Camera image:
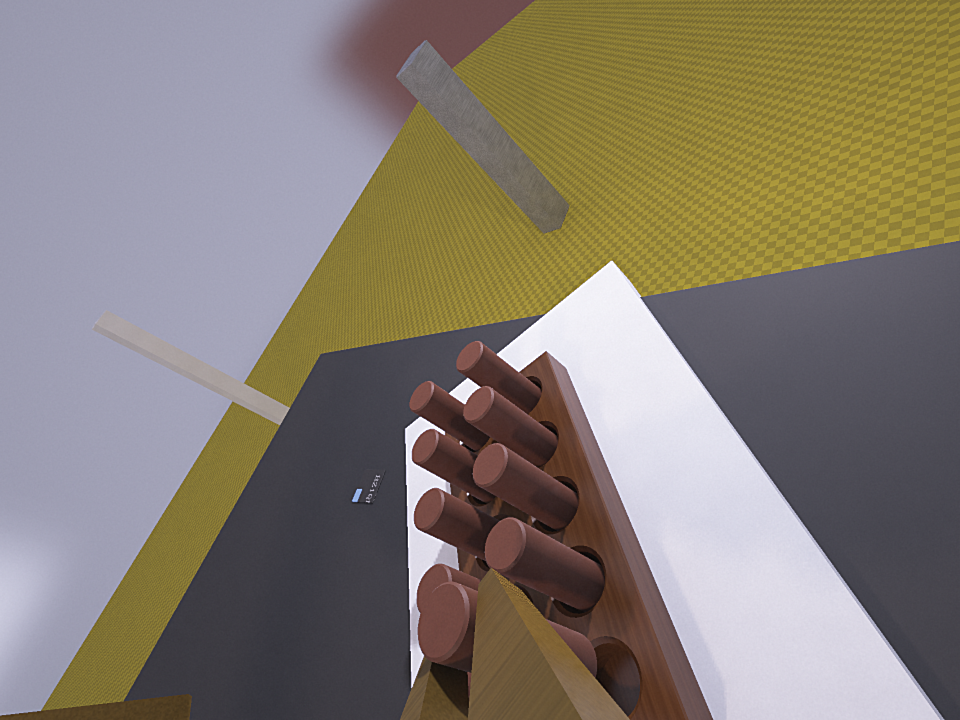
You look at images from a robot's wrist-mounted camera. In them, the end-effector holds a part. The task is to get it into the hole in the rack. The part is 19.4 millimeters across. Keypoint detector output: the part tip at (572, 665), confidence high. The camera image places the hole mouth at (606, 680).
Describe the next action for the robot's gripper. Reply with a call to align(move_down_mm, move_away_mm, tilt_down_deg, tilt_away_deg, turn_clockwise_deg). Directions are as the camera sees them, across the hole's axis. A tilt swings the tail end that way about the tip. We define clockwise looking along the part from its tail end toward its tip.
align(1.0, 0.7, 0, 0, 0)
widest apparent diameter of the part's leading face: 62 px
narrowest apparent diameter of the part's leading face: 45 px
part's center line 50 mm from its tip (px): (466, 628)
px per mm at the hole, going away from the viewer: 2.6
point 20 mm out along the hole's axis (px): (572, 669)

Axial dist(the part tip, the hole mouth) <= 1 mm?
no
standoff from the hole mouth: 21.1 mm
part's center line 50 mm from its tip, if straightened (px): (466, 628)
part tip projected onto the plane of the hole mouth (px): (608, 677)
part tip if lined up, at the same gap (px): (570, 668)
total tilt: 0 deg
